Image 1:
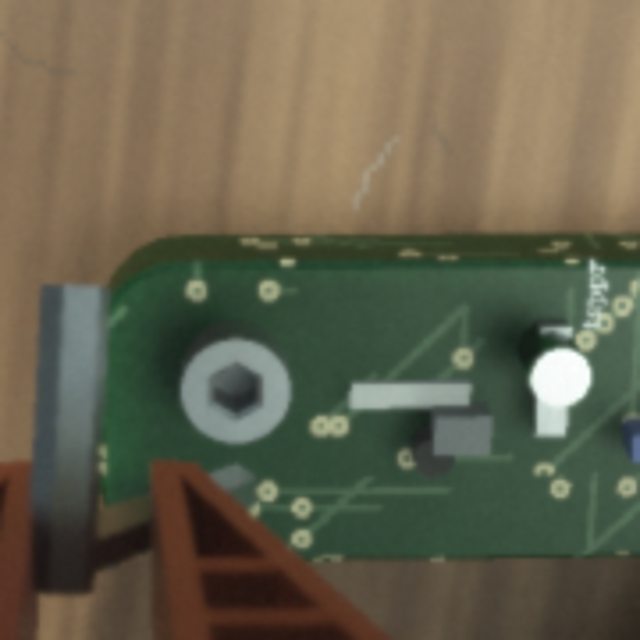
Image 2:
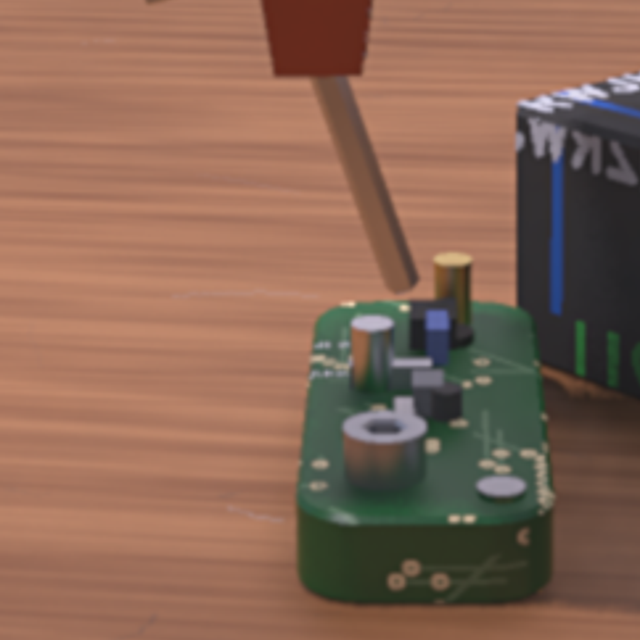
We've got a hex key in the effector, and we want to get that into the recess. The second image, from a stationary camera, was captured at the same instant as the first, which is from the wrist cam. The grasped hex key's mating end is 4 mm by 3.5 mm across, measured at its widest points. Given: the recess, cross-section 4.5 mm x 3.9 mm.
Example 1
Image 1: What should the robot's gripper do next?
Swing the hex key's tail end 13.1° right and 17.2° away from the camera, pivoting on its leading end. Shift the hex key 2 mm toward the camera. Then slide it straight in.
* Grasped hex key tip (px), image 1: [236, 489]
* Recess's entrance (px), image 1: [235, 391]
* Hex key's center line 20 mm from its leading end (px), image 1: [171, 514]
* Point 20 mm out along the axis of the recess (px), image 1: [238, 476]
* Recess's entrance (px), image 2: [384, 426]
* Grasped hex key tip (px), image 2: [403, 285]
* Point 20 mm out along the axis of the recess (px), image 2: [383, 259]
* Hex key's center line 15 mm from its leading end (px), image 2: [364, 176]
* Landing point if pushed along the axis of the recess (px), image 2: [404, 426]
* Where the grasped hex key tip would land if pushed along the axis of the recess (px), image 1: [235, 416]
